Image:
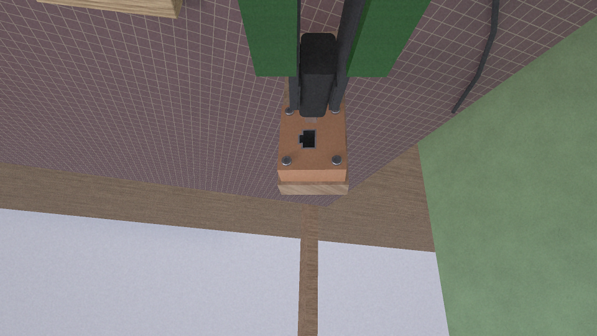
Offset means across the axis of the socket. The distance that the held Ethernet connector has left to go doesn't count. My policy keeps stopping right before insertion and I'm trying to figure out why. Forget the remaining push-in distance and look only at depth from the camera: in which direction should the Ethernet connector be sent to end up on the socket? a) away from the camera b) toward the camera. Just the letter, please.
b
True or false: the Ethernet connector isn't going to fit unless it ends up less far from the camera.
True
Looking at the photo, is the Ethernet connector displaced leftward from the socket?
No
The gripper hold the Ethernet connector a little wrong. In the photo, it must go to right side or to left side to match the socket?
Left side
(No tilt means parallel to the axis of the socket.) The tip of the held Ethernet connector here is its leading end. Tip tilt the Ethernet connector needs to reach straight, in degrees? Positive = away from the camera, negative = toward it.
-13°
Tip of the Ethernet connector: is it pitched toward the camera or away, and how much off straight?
Away, 13°
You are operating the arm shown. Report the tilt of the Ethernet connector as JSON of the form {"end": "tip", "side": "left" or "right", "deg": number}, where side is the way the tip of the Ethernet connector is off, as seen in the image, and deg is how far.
{"end": "tip", "side": "left", "deg": 5}
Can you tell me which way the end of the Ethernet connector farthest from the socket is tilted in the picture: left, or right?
Right
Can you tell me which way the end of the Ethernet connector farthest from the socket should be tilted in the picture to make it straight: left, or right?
Left
